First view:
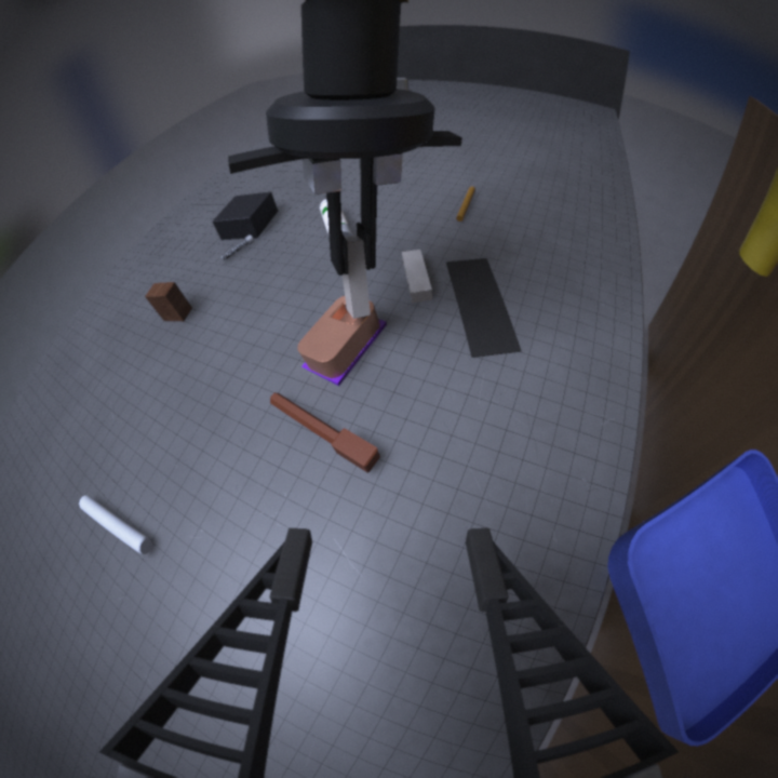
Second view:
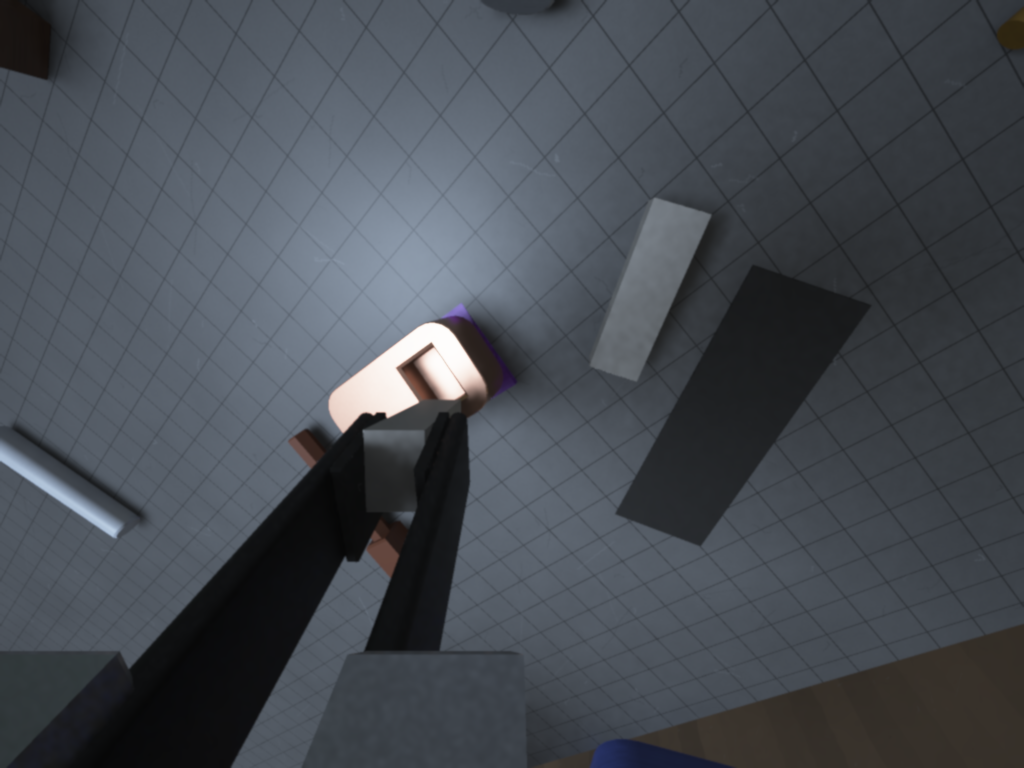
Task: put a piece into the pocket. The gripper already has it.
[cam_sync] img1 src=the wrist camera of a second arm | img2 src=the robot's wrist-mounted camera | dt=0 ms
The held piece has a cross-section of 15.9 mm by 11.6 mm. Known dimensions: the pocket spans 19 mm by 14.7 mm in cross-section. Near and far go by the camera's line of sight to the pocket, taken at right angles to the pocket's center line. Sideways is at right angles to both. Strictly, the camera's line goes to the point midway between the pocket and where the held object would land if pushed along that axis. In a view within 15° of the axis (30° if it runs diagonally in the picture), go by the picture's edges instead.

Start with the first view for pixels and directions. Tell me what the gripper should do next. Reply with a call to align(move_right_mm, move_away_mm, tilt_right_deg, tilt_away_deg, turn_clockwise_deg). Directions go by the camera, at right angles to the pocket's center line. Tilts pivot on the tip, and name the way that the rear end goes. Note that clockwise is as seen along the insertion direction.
align(-7.2, 11.2, -13, -13, -33)
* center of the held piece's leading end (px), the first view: (358, 312)
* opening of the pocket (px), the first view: (347, 312)
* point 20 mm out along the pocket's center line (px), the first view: (338, 291)
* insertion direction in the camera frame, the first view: [0.21, 0.55, 0.81]
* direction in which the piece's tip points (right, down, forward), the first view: [0.06, 0.77, 0.63]
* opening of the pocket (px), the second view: (431, 381)
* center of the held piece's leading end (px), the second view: (443, 423)
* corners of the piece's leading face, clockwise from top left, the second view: (424, 399), (460, 399), (461, 448), (425, 448)
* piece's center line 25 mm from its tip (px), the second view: (425, 441)
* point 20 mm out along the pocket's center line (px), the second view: (400, 400)
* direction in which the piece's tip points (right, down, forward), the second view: [0.00, -0.09, 1.00]
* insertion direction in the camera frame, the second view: [0.24, -0.28, 0.93]
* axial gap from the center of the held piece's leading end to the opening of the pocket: 6.5 mm
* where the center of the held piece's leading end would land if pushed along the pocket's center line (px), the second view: (451, 416)
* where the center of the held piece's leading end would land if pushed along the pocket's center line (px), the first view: (360, 318)
